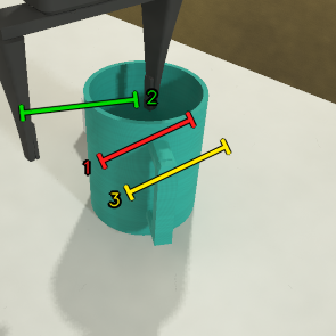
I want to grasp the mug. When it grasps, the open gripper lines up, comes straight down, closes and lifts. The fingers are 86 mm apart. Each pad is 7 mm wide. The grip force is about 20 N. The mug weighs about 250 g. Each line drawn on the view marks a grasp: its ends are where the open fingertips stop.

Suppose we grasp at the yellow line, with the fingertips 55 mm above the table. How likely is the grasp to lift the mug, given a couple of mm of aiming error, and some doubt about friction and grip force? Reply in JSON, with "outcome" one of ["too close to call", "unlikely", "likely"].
{"outcome": "likely"}
